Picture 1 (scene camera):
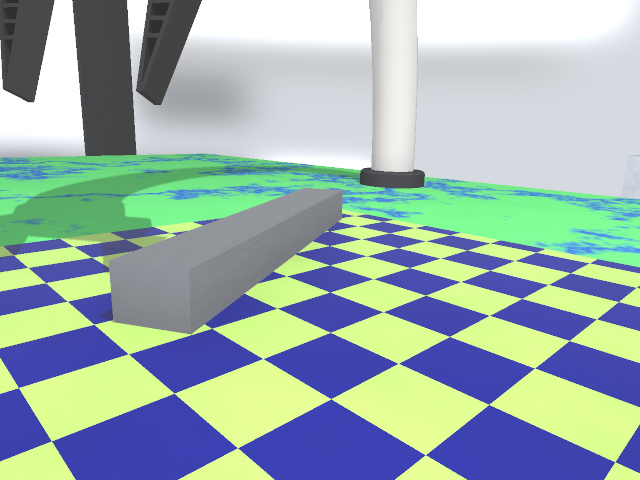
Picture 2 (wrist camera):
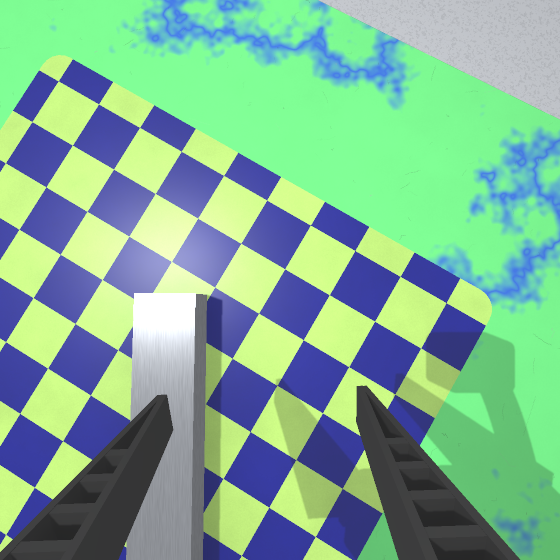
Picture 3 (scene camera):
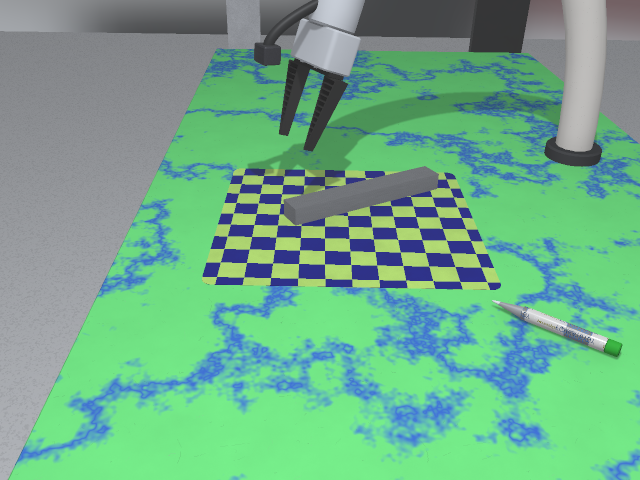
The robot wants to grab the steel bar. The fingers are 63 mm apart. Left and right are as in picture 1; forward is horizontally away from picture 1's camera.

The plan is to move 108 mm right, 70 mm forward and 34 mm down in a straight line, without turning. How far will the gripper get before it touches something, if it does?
All the way
